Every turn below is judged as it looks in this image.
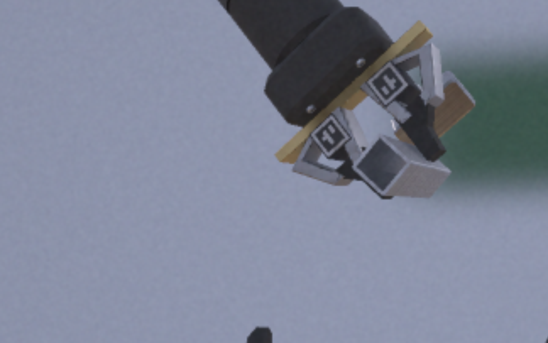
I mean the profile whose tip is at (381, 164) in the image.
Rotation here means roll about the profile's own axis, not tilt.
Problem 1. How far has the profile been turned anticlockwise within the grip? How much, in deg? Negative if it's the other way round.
+10
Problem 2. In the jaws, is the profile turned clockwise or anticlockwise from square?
anticlockwise
